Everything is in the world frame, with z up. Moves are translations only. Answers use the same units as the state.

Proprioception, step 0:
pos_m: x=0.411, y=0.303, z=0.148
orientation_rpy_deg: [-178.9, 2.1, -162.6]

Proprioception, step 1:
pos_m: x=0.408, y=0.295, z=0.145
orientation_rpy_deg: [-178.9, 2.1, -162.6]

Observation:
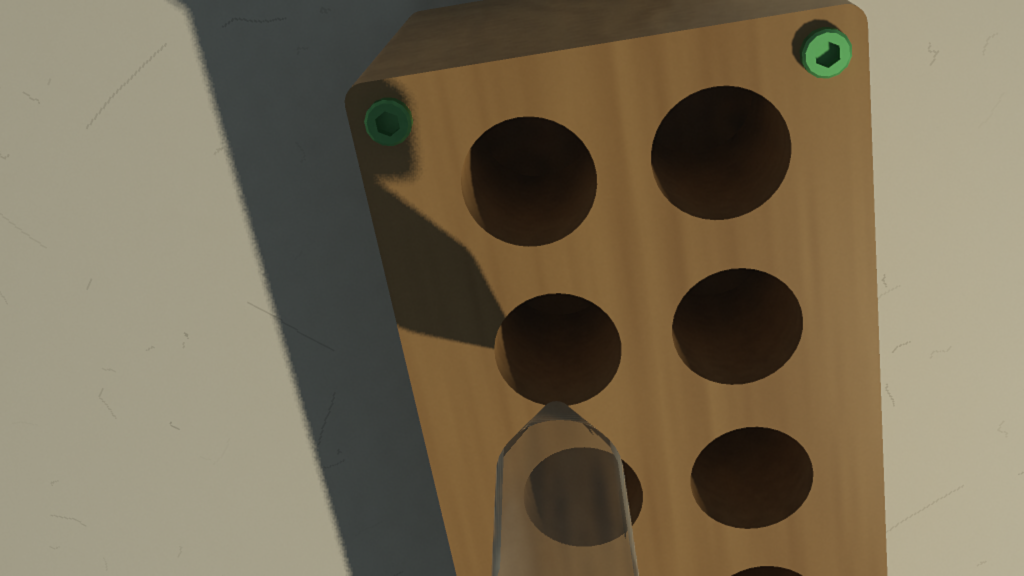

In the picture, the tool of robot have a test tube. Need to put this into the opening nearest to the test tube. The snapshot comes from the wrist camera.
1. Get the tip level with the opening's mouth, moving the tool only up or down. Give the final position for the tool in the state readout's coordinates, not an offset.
x=0.408, y=0.295, z=0.135
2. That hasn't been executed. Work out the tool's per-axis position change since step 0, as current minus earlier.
x=-0.003, y=-0.008, z=-0.003
